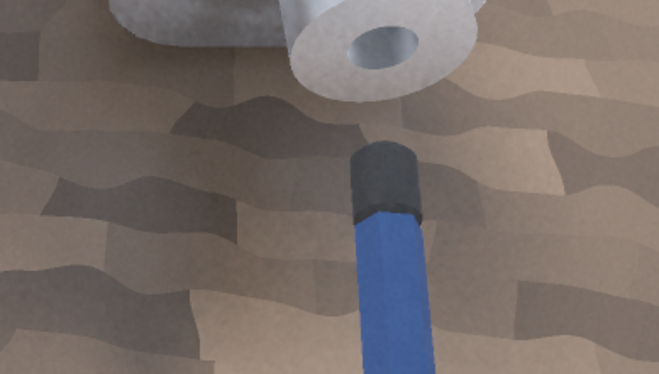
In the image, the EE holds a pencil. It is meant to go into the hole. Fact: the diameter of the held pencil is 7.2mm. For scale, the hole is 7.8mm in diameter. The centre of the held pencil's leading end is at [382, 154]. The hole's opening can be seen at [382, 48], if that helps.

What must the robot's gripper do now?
Swing the pencil's rear end 6.3° right and 2.9° away from the camera, pivoting on its leading end. Move the pencil 2.5 mm right and 5.1 mm toward the camera. Then push it straight in.
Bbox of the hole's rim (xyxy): [347, 26, 418, 69]
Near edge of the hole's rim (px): [378, 27]
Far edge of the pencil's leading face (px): [385, 167]
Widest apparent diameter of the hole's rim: 72 px
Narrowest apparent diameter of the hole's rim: 41 px
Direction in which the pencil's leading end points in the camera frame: [0.09, -0.83, 0.56]
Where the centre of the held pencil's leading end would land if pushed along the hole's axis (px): [365, 78]
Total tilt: 7.0°
